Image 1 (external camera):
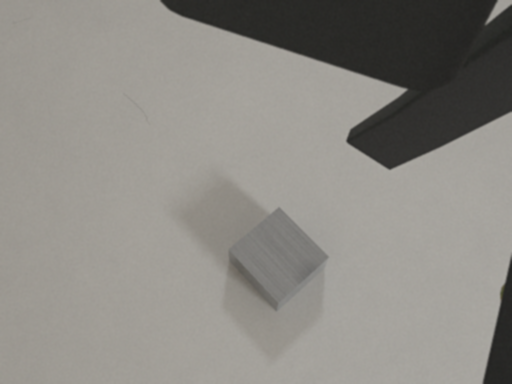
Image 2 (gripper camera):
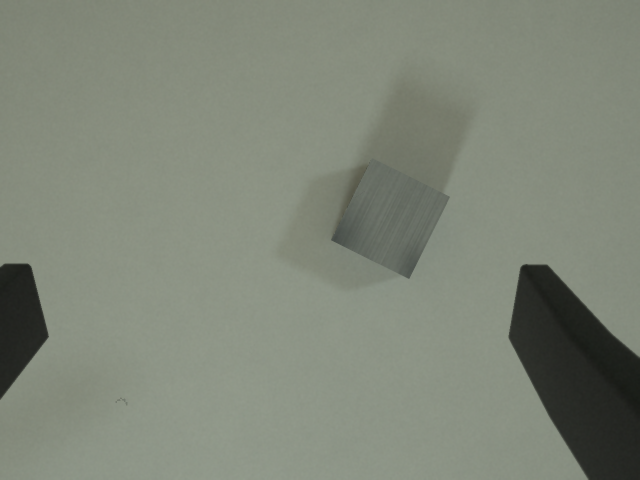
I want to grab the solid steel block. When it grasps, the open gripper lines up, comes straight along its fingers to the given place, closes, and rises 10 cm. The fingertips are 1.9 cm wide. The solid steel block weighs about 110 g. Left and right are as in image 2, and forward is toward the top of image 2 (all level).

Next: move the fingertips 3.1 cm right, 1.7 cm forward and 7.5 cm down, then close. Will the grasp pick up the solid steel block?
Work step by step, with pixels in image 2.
Open fingertips: (239, 227) and (530, 228)
Their height above the table: 1.0 cm
Way in: clear.
The fingers overlap it by 1.0 cm from their tips.
Width at the pads: 3.8 cm
Once gripped, the pads press on it head-on.
Weight: about 110 g
Center of mass: (388, 219)
The pads can hold that.
Answer: Yes.

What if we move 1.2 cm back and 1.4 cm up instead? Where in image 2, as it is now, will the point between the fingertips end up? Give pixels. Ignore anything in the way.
(270, 375)

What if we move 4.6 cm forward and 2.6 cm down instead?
(285, 113)

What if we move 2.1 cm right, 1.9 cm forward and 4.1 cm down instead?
(362, 219)

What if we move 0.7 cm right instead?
(307, 303)

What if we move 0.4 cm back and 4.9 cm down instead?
(290, 296)

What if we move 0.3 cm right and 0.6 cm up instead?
(291, 306)

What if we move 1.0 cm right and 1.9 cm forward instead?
(325, 213)

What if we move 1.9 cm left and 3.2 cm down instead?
(216, 288)
